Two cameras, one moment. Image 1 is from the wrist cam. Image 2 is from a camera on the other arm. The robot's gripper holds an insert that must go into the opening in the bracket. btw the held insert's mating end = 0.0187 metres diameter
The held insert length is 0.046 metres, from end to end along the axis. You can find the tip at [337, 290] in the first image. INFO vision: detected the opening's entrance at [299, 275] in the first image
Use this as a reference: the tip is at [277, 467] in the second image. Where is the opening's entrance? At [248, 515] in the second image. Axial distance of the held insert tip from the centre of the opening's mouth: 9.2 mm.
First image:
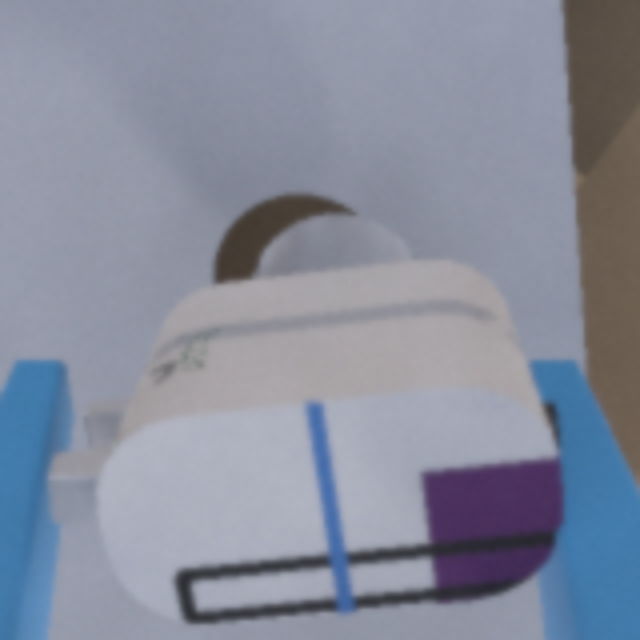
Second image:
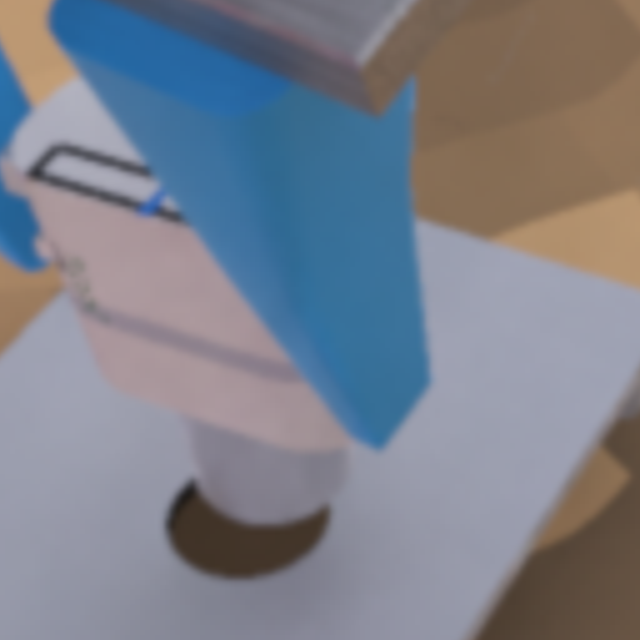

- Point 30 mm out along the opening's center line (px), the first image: [299, 392]
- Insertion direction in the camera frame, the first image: [0.00, -0.49, 0.87]
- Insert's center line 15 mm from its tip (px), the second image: [255, 375]
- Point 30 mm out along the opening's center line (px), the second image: [211, 334]
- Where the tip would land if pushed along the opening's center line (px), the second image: [286, 518]
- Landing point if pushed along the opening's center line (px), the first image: [335, 258]
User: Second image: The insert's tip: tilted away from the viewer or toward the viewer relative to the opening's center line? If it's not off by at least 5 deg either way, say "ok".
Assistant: ok
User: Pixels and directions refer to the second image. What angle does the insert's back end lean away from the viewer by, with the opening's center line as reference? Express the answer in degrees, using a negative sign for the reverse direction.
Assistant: 1.0
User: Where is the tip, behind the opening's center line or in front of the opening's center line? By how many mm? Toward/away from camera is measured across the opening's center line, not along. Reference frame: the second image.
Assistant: 2 mm in front
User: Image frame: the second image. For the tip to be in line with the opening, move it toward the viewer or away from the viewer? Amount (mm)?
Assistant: 2 mm away
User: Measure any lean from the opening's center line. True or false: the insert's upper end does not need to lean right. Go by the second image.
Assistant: false
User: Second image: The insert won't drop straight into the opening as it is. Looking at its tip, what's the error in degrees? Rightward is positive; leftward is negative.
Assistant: +2.0°
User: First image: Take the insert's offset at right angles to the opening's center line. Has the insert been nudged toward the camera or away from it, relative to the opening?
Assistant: Toward it
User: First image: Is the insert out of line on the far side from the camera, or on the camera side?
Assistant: On the camera side, 2 mm.
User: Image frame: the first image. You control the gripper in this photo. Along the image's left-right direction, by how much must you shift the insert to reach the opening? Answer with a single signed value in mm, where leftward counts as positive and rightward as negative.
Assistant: +4 mm
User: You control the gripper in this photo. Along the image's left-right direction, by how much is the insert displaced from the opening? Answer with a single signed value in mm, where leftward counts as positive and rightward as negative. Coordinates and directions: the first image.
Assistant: -4 mm
